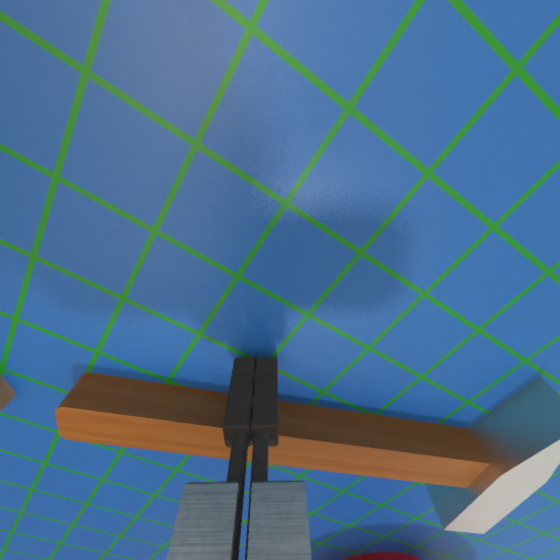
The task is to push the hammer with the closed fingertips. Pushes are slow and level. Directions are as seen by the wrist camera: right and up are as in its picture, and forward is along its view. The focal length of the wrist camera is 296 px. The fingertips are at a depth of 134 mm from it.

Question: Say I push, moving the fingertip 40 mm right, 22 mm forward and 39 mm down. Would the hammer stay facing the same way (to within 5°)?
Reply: No

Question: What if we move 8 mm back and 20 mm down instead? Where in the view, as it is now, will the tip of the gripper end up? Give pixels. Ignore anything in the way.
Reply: (254, 417)

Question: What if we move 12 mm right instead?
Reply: (281, 366)

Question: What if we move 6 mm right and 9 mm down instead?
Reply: (269, 385)
